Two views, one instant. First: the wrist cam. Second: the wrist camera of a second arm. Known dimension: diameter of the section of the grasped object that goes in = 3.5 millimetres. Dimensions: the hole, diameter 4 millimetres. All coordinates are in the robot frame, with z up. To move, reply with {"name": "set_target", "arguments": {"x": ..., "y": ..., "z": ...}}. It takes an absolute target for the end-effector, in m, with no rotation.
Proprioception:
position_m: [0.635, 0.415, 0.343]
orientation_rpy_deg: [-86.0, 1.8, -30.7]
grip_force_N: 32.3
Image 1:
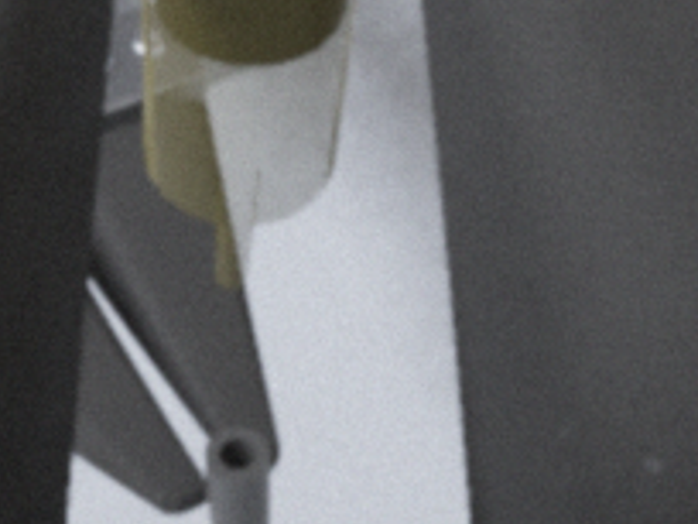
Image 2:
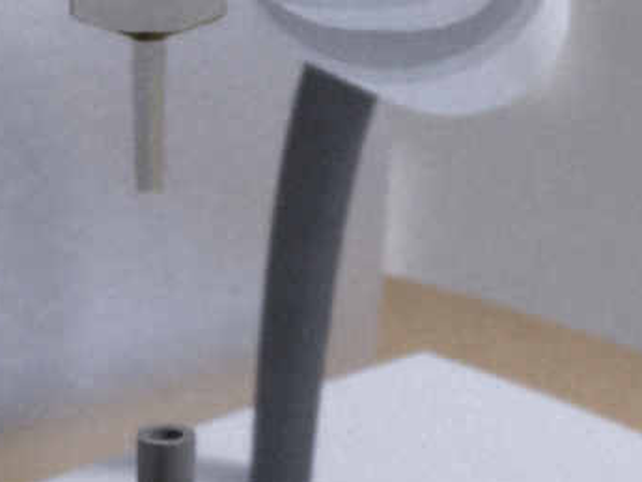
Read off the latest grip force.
32.3 N

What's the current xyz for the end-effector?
[0.635, 0.415, 0.343]

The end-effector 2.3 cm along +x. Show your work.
Now at [0.635, 0.415, 0.343]
Move by [0.023, 0.000, 0.000]
x: 0.635 + 0.023 = 0.658
y: 0.415 + 0.000 = 0.415
z: 0.343 + 0.000 = 0.343
Final answer: {"name": "set_target", "arguments": {"x": 0.658, "y": 0.415, "z": 0.343}}
